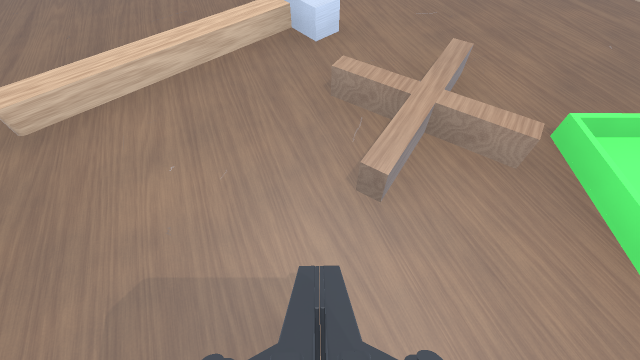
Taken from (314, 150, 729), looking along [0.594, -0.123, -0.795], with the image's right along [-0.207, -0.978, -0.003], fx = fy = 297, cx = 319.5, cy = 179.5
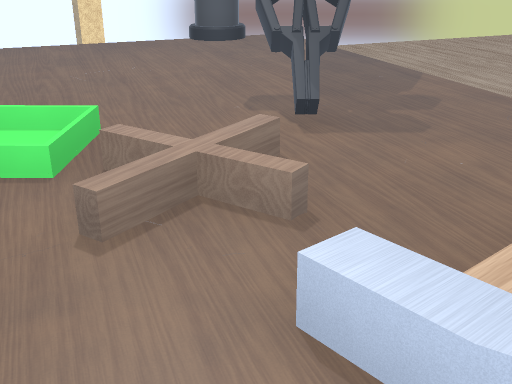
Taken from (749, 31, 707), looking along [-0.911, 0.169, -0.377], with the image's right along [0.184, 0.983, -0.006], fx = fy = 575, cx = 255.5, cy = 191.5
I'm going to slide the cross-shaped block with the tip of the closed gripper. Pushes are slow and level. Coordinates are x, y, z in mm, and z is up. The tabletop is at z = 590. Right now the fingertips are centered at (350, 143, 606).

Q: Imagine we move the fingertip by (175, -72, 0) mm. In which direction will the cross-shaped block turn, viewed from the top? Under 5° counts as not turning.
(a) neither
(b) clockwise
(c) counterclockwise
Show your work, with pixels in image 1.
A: The push goes from (319, 293) to (363, 49).
In image 1, it goes mostly up.
The center of mass is at (422, 107). Projected to the push's height, it's at (424, 103).
The push's line passes left of the center of mass.
Pushing up, left of the center of mass, turns it clockwise.
Answer: b
